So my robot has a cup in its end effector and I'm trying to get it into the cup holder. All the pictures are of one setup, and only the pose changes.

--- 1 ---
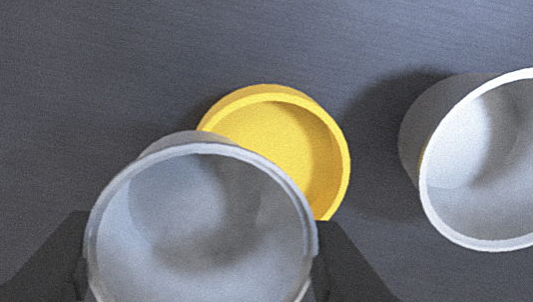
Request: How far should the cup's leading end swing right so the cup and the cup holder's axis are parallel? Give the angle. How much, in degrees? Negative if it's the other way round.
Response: 5
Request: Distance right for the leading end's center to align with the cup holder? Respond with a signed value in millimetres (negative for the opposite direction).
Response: 22.4
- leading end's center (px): (194, 199)
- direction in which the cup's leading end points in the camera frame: [-0.05, -0.42, 0.90]

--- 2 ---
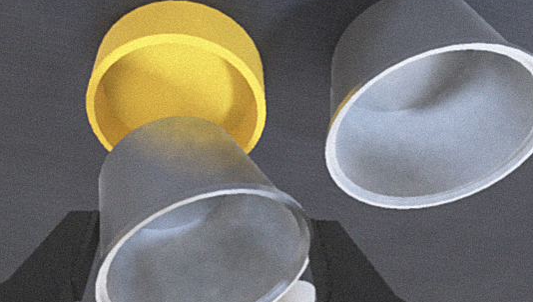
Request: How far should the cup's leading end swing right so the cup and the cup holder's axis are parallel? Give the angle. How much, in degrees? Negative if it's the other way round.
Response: 18
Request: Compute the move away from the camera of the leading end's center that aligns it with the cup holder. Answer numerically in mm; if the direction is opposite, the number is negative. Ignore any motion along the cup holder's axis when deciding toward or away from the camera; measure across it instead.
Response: -6.6
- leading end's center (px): (171, 178)
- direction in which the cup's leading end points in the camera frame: [-0.28, -0.70, 0.66]

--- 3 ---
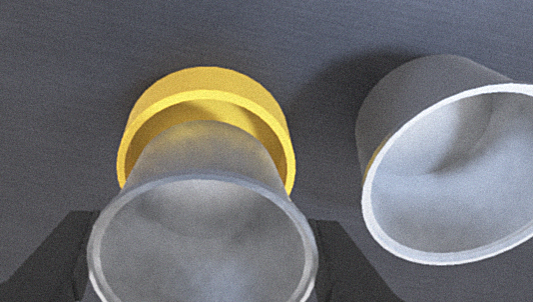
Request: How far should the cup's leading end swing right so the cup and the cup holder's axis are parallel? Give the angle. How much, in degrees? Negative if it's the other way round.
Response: 0
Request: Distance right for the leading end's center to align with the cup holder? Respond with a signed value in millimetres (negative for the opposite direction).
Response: 0.0
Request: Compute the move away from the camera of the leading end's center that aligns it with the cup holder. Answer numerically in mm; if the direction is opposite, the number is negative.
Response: 0.0
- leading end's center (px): (205, 185)
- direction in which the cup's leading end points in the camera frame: [0.03, -0.62, 0.78]

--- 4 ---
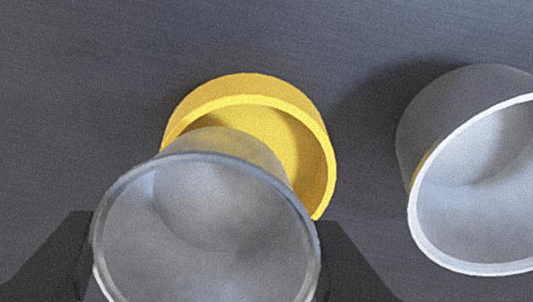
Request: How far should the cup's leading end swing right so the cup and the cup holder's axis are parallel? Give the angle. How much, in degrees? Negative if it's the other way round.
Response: -5
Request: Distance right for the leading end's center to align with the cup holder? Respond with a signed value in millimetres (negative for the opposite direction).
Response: 7.4
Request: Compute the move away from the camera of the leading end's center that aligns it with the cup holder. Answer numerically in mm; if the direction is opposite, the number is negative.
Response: -1.8
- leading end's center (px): (218, 194)
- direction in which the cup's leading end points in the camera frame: [0.14, -0.50, 0.86]

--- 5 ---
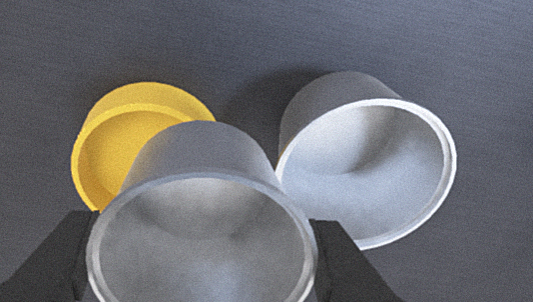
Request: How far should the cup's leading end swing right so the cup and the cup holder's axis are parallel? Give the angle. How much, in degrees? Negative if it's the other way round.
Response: 1
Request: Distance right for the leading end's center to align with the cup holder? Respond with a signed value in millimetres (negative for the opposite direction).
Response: -16.2
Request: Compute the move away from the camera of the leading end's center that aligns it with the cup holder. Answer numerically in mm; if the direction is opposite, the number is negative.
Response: 14.0
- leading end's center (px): (201, 185)
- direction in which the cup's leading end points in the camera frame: [0.00, -0.61, 0.79]
